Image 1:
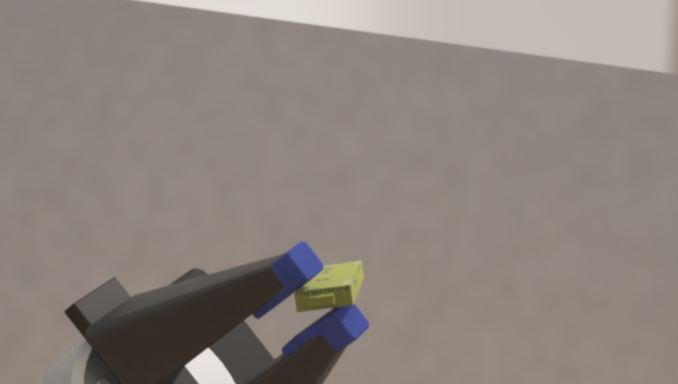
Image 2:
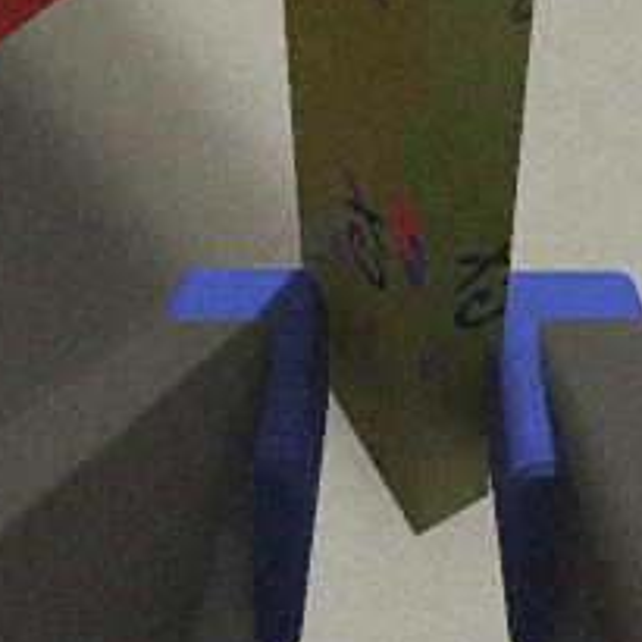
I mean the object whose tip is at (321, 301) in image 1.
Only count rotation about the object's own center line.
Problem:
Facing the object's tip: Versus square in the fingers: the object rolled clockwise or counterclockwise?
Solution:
clockwise

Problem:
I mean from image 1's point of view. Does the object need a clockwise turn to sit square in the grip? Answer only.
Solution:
no

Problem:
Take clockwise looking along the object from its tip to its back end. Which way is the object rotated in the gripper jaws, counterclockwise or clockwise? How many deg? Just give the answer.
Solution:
clockwise, 30.3°

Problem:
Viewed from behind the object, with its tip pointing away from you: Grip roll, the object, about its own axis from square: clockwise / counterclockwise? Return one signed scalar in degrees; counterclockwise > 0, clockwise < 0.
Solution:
30.3
